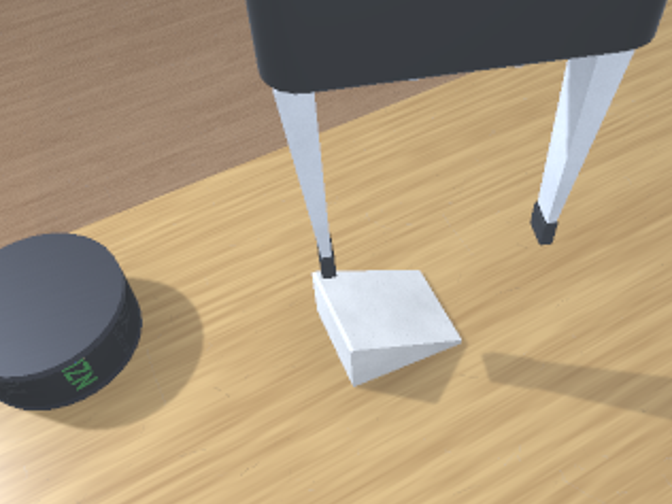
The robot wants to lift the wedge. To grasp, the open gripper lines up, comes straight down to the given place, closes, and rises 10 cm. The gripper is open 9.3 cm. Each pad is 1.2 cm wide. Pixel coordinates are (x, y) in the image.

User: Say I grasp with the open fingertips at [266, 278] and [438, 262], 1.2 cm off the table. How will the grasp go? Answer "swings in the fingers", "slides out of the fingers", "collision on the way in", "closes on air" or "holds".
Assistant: slides out of the fingers
